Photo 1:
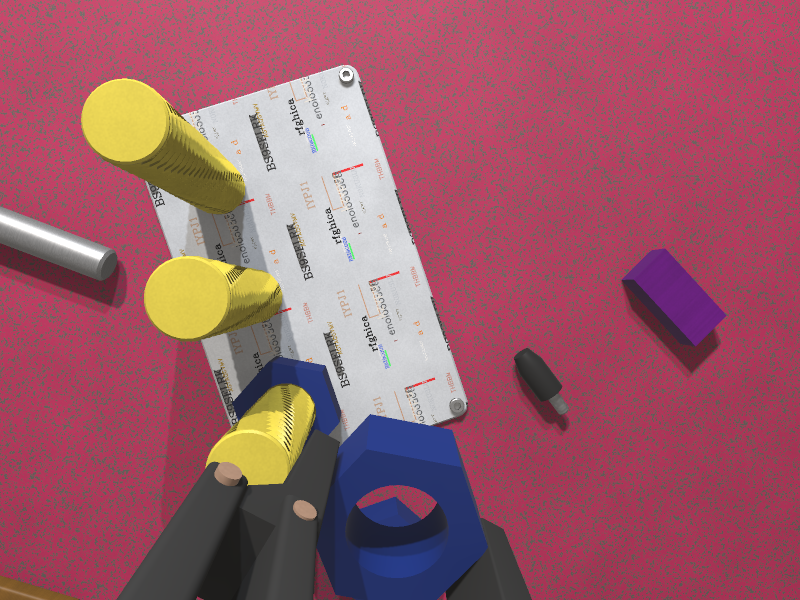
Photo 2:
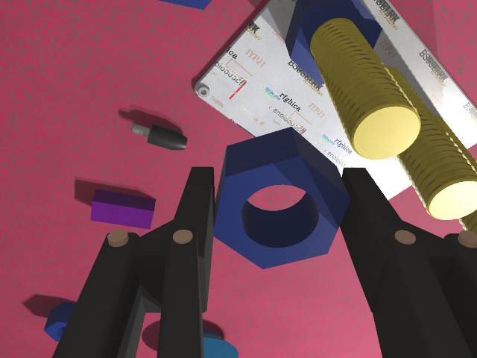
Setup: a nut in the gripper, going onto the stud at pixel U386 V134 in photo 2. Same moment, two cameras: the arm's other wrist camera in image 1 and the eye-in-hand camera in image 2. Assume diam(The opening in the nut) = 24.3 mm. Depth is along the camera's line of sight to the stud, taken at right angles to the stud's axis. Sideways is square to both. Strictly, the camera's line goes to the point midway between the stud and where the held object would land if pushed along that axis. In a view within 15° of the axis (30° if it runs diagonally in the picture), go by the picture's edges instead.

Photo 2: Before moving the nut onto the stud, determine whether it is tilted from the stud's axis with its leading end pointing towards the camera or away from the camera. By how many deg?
11° away

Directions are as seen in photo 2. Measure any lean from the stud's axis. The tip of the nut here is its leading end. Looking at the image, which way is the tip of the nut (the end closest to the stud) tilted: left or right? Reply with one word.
left

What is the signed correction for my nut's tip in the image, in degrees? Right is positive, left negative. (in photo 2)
2°

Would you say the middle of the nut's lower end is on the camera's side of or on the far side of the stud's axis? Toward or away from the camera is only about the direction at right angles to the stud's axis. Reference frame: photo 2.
far side

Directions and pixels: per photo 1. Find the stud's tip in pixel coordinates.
(247, 472)

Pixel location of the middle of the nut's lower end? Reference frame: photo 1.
(396, 486)

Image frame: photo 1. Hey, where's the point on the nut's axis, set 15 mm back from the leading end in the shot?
(396, 519)

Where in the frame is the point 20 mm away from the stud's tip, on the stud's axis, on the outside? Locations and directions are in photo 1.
(229, 499)

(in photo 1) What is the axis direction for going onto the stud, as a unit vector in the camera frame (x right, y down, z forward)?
[-0.07, -0.01, 1.00]

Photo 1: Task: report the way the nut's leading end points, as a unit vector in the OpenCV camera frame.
[-0.01, -0.19, 0.98]

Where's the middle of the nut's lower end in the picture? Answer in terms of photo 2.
(274, 182)

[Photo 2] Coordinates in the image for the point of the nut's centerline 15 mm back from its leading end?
(278, 207)

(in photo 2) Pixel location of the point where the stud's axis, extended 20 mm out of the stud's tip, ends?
(408, 173)

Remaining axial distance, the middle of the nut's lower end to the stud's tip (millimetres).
3.9 mm

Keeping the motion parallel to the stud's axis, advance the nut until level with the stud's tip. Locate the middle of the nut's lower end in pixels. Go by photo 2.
(273, 175)

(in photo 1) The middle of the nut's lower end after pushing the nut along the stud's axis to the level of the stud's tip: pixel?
(395, 481)

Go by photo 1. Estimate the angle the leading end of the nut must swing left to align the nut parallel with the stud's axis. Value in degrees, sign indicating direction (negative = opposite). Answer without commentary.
1
